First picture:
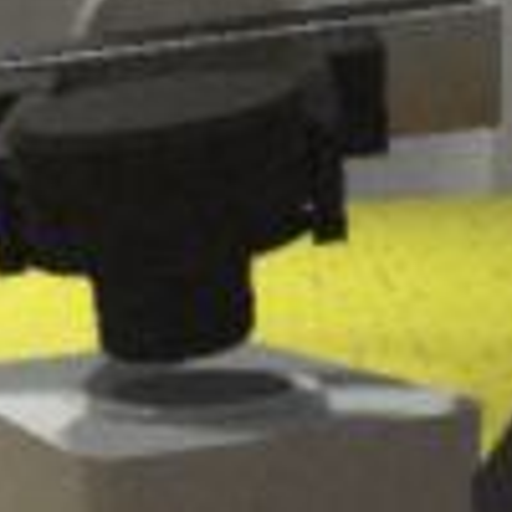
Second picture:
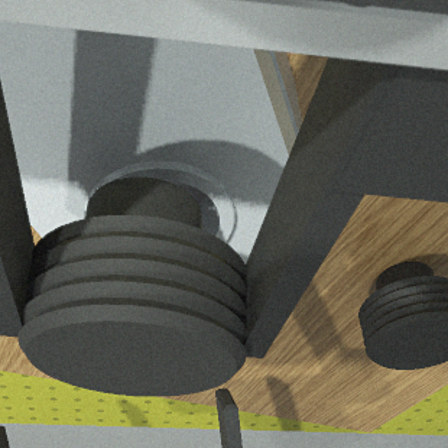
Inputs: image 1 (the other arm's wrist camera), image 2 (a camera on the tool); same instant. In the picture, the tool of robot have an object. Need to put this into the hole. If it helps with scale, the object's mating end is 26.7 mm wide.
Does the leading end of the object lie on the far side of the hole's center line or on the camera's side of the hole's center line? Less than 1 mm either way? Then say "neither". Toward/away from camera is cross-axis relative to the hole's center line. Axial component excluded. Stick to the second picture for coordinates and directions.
Camera's side
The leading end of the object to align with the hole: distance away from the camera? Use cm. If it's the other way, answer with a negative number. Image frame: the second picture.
1.17
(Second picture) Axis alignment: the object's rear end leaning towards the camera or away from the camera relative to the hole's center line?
Away
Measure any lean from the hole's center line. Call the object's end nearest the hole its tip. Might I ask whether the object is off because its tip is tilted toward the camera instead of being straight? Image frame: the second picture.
Yes
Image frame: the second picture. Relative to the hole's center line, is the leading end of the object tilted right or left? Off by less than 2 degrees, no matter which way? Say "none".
Right
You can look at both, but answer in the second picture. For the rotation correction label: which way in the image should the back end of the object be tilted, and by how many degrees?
Right, 4°
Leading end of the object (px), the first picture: (177, 338)
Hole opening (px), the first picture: (202, 388)
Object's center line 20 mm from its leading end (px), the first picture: (164, 218)
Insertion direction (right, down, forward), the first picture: [0.05, 0.95, 0.32]
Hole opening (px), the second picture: (159, 224)
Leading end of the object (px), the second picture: (144, 210)
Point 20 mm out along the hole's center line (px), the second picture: (160, 288)
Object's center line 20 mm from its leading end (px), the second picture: (138, 287)
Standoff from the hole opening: 0.64 cm
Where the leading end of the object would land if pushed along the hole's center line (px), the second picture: (144, 190)
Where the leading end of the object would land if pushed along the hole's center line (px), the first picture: (179, 376)
